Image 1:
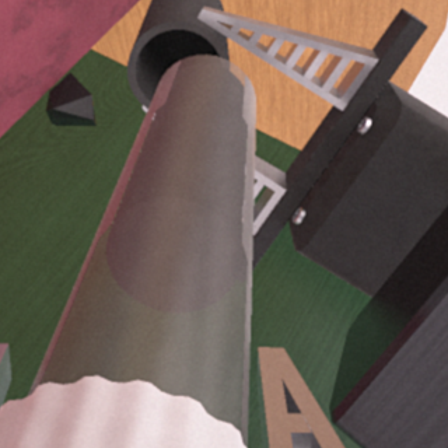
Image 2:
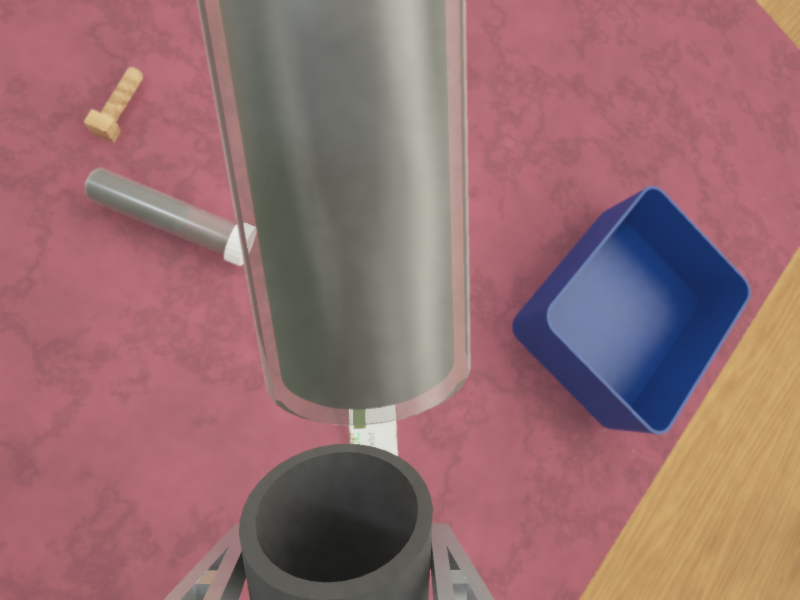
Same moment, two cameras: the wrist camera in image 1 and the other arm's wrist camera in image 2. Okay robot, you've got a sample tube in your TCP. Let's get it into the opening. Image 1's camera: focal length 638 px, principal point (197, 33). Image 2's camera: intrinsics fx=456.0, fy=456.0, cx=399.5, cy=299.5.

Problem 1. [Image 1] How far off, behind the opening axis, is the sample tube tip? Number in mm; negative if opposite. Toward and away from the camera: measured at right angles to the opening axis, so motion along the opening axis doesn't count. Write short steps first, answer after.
Image 1: tip at (206, 100), opening at (178, 71)
Image 2: tip at (369, 372), opening at (338, 506)
Let g be the gap along the axis, d the offset away from image 1's camera, and s the offset to the right in image 1
s ≈ 8.1 mm
In image 1 it looks 6.5 mm out along the axis: 0.32 g + 0.94 d - 0.06 s = 6.5
In image 2 it looks 15.2 mm out along the axis: 0.69 g - 0.22 d - 0.69 s = 15.2
Solving: g = 29.3 mm, d = -2.5 mm
Final answer: -2.5
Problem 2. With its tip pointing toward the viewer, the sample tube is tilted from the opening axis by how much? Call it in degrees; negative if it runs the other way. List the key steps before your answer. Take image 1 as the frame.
If it were straight, the sample tube would be seen about 21° from end-on
It's seen about 24° from end-on
Its rear end leans 24 - 21 = 3° away from the viewer, so its tip points toward the viewer
Final answer: 3
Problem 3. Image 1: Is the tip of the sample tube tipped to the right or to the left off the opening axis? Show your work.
Tip at (206, 100)
50 mm back along its center line: (182, 210)
If it were straight, that would be at (205, 202)
The difference has a component of 22.3 px to the left
At about 5.56 px/mm, that's 22.3 / 5.56 = 4.0 mm
Its rear end leans asin(4.0 / 50) = 5° that way, so its tip points to the right
Final answer: right
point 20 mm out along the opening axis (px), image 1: (175, 95)
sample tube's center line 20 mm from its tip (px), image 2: (354, 216)
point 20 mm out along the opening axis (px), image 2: (332, 404)
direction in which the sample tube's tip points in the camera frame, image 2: [0.06, 0.94, 0.33]
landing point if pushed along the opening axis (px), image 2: (372, 538)
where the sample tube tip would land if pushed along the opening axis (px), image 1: (206, 65)
